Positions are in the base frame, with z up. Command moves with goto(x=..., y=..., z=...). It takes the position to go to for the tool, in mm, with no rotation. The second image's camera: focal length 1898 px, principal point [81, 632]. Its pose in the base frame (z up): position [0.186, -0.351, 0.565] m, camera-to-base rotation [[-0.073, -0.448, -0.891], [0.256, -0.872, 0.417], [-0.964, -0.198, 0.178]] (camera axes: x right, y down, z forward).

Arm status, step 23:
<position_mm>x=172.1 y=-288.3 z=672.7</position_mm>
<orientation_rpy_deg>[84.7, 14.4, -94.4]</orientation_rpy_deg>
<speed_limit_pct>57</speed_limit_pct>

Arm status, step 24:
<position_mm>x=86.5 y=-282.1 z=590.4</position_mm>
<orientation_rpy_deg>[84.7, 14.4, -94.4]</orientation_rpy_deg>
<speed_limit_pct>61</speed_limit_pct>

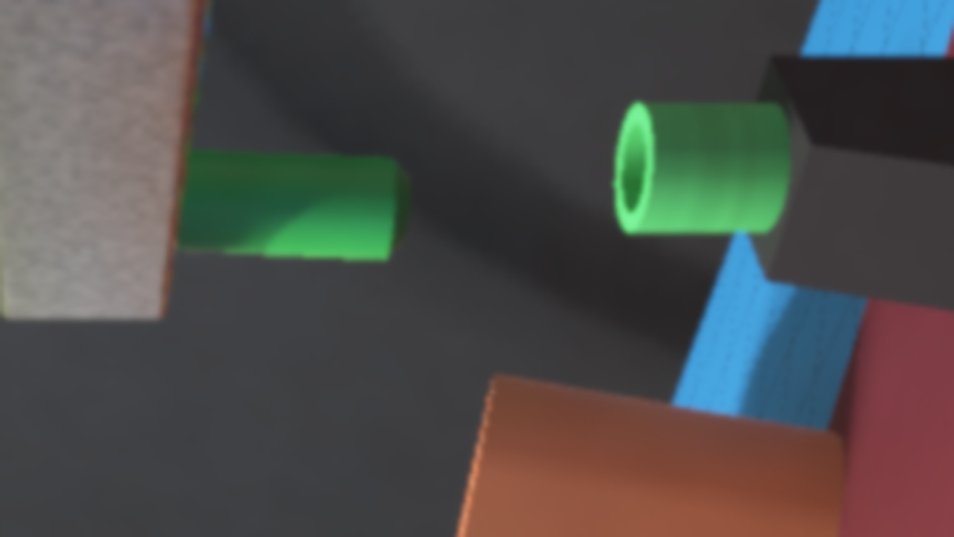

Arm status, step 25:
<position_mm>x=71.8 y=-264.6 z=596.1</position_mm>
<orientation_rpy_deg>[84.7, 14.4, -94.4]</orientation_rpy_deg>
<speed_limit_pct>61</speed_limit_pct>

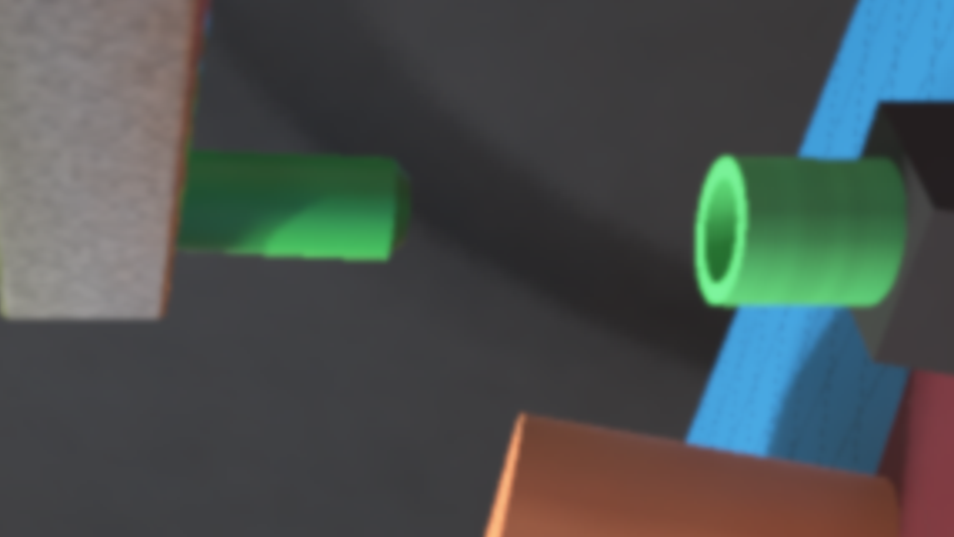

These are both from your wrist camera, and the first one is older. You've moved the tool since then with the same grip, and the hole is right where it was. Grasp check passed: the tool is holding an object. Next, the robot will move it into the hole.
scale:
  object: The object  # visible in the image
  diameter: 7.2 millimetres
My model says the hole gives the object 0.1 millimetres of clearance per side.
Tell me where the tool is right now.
x=71.8 y=-264.6 z=596.1
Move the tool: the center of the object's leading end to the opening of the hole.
goto(x=71.1, y=-261.5, z=573.9)
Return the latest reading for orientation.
[84.7, 14.4, -94.4]
